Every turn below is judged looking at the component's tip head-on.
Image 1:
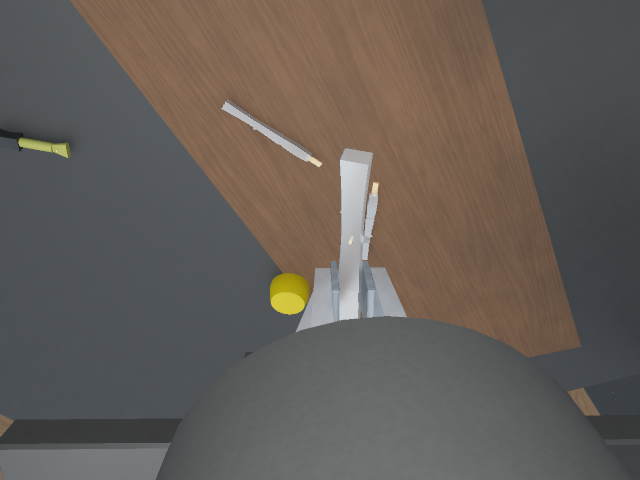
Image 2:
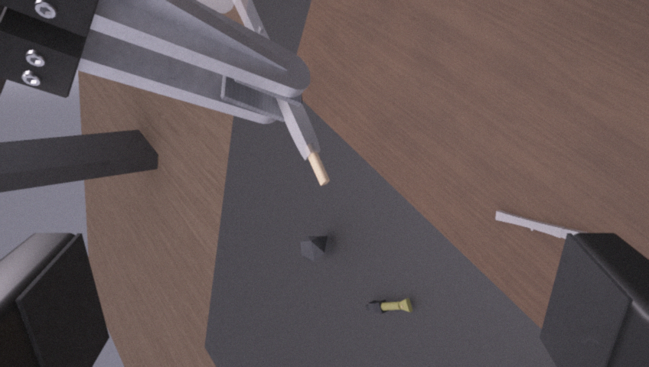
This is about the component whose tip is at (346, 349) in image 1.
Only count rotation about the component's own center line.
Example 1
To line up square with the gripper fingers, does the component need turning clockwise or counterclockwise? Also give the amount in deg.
clockwise, 17°
